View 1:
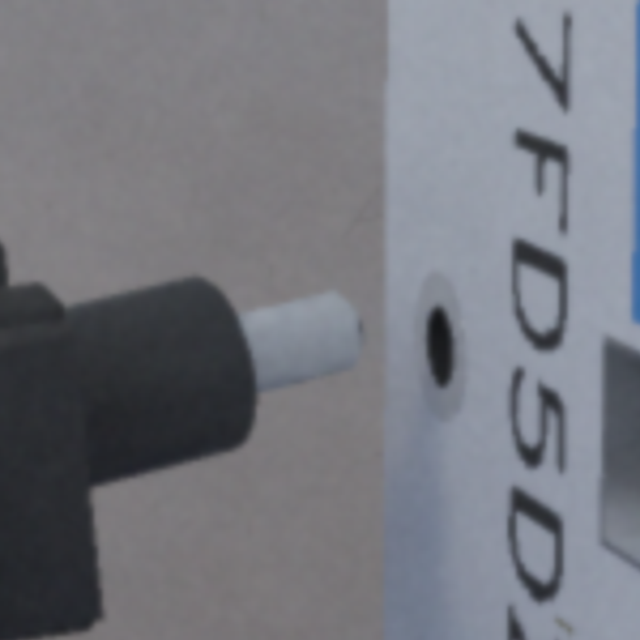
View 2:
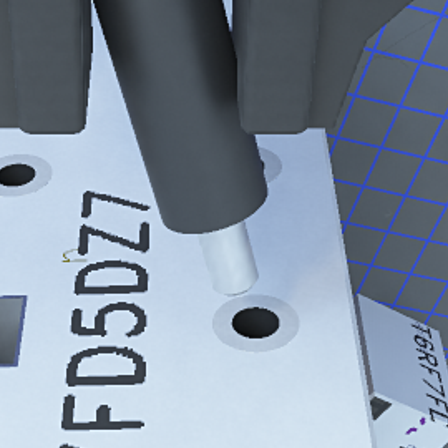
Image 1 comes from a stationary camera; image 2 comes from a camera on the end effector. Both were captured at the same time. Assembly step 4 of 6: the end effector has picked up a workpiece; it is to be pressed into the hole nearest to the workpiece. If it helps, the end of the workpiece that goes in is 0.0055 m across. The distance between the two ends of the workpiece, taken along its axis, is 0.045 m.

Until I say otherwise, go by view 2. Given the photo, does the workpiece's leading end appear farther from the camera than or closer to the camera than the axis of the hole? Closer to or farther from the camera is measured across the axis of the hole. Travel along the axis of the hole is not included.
closer

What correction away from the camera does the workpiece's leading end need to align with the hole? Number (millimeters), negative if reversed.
2.3

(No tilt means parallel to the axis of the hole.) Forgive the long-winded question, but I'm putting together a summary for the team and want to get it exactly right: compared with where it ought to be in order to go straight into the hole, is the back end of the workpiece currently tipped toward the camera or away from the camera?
Away

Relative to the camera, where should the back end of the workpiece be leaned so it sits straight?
Toward the camera

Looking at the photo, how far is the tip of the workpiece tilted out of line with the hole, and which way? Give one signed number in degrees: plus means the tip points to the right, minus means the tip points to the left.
14°

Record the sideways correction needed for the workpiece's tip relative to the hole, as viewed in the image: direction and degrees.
Left, 14°
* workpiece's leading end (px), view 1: (349, 328)
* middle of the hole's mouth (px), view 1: (440, 346)
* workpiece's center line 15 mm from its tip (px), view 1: (159, 376)
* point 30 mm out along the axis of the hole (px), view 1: (23, 372)
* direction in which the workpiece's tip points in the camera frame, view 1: [0.86, -0.18, 0.47]
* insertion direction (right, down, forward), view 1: [0.96, -0.04, 0.28]
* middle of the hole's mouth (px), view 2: (255, 322)
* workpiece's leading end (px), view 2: (237, 286)
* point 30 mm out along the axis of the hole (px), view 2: (261, 98)
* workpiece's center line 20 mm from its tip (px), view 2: (193, 128)
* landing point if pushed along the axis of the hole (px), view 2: (236, 335)
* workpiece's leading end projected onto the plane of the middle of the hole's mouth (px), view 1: (452, 322)
